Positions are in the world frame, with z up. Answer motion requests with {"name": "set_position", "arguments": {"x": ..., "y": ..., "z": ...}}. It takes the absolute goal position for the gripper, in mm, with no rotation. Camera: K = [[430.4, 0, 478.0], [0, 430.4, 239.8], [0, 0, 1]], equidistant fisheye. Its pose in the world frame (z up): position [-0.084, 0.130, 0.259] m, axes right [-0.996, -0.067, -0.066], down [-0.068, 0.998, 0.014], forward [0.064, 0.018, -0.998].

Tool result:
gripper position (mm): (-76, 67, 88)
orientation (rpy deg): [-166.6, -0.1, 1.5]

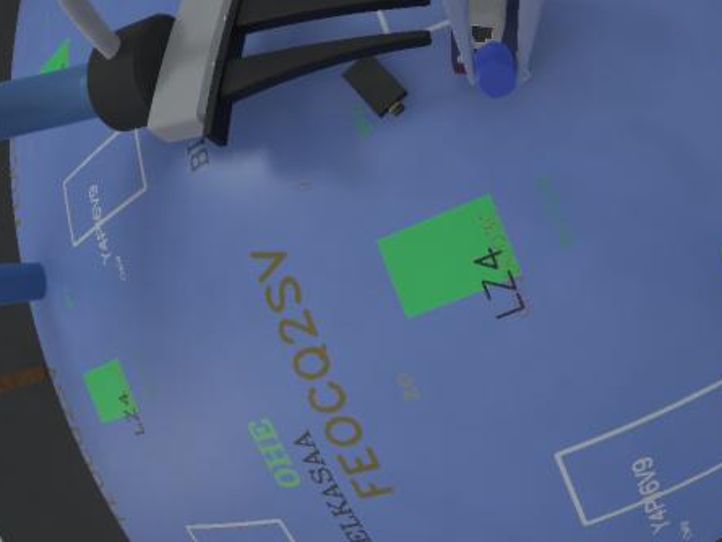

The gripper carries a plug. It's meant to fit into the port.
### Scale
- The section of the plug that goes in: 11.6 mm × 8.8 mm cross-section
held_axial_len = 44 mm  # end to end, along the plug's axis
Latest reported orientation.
[-166.6, -0.1, 1.5]

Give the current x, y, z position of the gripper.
(-76, 67, 88)
